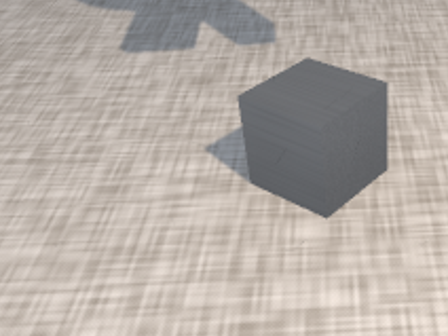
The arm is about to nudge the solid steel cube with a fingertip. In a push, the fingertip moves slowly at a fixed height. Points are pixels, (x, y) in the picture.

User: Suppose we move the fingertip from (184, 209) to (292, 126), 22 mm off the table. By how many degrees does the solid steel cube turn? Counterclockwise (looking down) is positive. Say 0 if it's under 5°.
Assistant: 0
